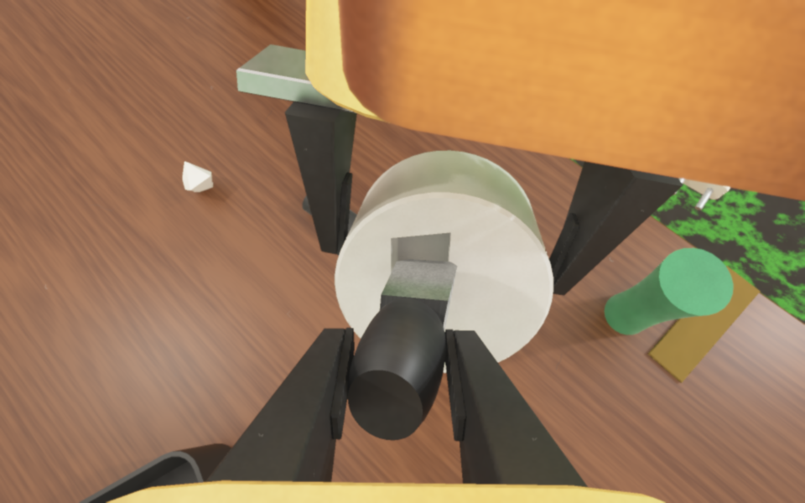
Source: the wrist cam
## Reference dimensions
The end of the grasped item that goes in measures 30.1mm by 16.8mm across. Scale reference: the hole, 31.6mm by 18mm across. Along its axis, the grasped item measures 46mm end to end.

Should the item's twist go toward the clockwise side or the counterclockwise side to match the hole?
counterclockwise
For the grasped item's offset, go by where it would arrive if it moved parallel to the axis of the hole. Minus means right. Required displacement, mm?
2.5 mm
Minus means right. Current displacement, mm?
-2.5 mm
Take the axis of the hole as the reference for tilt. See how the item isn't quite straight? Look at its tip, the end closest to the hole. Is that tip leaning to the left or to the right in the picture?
Right
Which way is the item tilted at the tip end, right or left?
Right
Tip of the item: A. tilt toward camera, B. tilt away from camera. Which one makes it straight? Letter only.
B
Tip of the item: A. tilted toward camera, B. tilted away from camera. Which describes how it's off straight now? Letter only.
A
